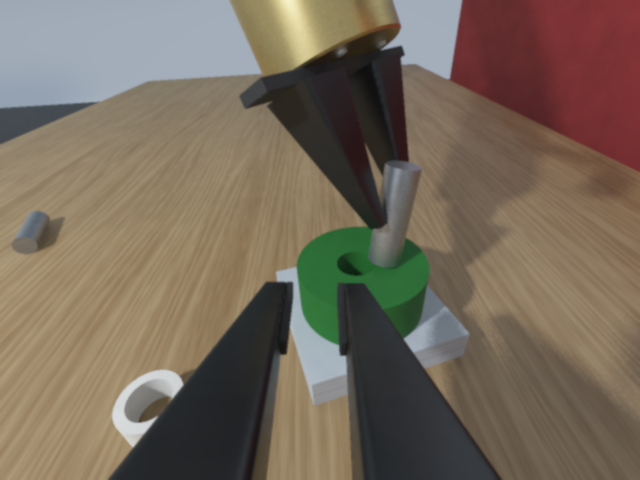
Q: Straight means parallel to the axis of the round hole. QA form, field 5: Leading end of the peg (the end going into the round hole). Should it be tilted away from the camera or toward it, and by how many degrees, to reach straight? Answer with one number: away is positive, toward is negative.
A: 9°
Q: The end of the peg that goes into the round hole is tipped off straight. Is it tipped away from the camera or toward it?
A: toward
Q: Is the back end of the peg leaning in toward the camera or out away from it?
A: away
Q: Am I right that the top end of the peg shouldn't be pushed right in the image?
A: Yes
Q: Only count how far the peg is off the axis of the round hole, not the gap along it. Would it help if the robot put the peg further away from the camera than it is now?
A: No
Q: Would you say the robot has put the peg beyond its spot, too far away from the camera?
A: Yes
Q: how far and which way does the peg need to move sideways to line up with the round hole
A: 16.7 mm left
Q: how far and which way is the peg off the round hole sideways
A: 16.7 mm right
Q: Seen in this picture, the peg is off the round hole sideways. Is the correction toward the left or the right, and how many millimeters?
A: Toward the left, 16.7 mm
